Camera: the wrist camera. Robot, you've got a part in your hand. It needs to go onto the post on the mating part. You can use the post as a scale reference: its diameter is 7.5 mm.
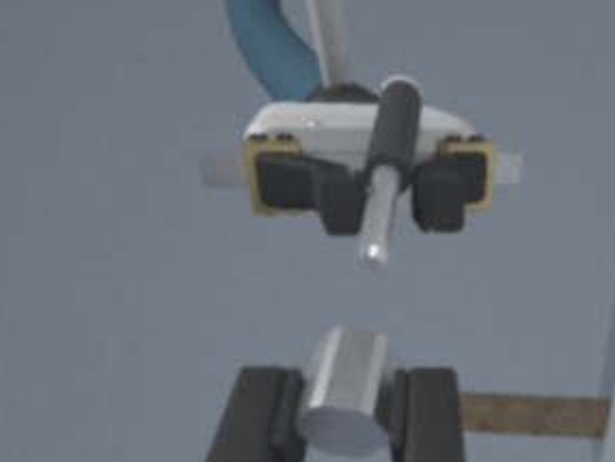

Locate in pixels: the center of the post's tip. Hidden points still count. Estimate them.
(371, 262)

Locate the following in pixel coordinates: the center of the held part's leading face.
(360, 355)

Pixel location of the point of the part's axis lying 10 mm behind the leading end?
(350, 395)

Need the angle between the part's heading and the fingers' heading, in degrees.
4.5°

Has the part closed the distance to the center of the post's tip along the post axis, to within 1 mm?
No

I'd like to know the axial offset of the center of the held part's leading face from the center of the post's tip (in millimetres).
28.8 mm

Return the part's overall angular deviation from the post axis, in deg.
2.3°
